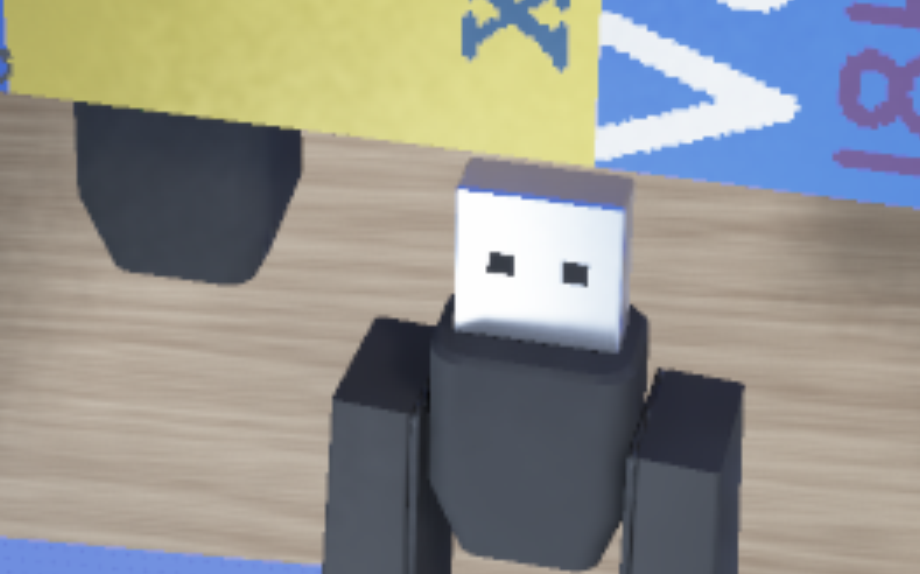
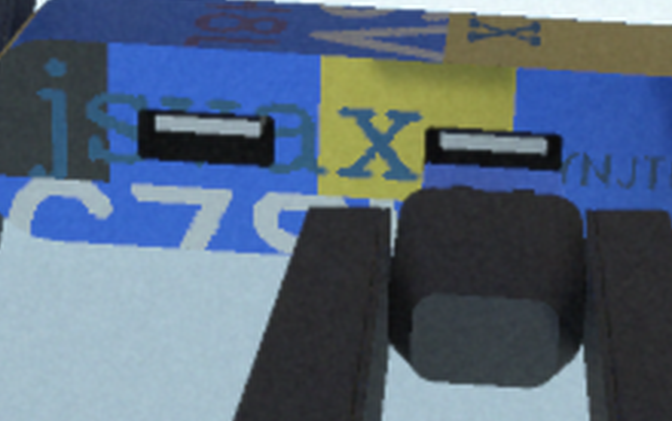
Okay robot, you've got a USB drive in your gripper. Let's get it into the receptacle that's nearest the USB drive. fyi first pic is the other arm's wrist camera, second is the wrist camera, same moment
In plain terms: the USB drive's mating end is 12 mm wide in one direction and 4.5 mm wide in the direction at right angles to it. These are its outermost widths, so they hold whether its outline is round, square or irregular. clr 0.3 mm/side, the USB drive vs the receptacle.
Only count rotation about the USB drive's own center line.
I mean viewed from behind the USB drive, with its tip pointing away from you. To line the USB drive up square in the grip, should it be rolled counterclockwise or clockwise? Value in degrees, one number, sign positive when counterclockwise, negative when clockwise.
+3

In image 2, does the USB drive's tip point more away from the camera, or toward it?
away

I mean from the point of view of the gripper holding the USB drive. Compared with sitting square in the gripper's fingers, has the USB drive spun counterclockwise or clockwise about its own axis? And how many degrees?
clockwise, 3°
